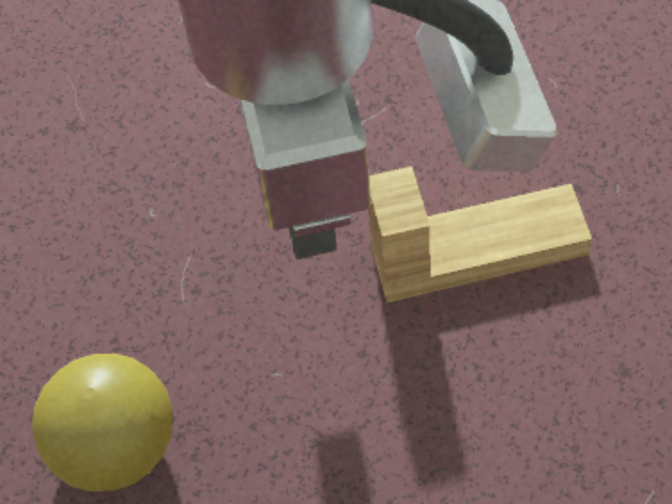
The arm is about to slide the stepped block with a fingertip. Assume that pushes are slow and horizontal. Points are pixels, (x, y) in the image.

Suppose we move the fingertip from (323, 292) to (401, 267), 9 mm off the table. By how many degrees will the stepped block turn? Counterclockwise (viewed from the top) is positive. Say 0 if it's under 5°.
0
